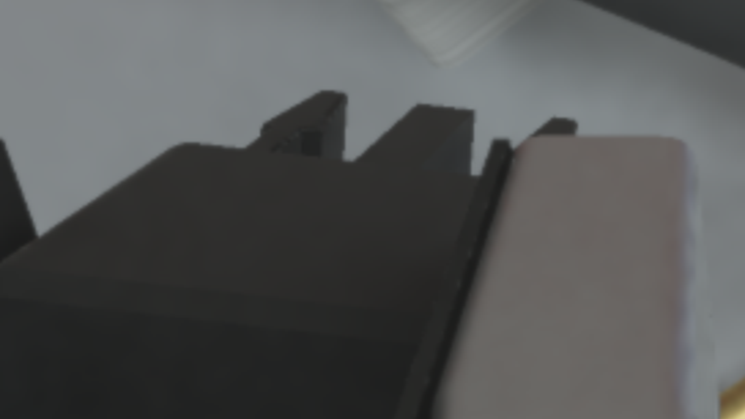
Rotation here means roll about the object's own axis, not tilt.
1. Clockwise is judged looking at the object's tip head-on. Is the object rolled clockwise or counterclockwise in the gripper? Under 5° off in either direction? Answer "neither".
Counterclockwise
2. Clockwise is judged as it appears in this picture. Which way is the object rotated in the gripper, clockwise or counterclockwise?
Clockwise
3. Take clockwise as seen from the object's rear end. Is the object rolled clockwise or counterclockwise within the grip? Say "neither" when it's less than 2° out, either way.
Clockwise
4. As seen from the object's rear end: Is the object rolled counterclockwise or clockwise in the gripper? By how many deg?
Clockwise, 7°
